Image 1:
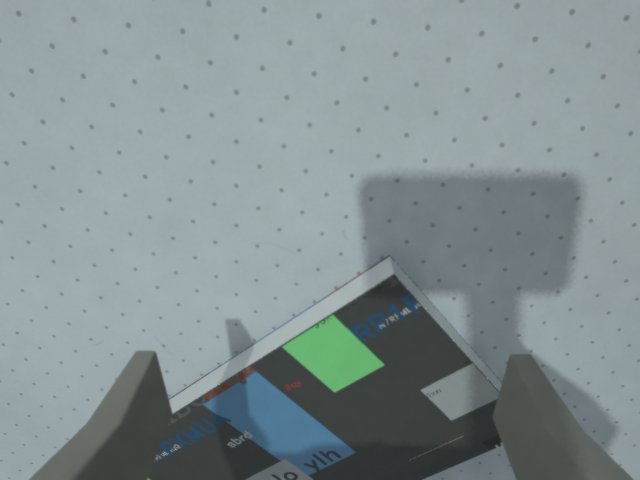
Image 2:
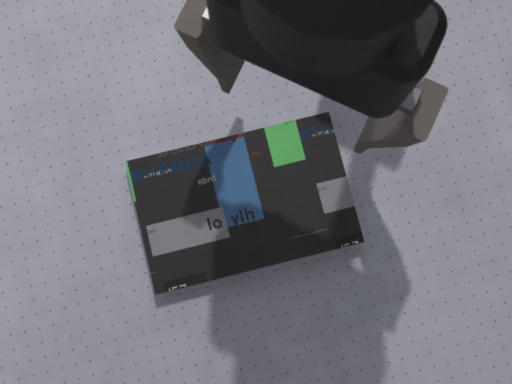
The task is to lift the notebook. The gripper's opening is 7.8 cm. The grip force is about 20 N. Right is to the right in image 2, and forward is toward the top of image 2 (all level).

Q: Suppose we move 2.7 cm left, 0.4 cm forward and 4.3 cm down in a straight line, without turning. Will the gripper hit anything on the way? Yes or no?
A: Yes
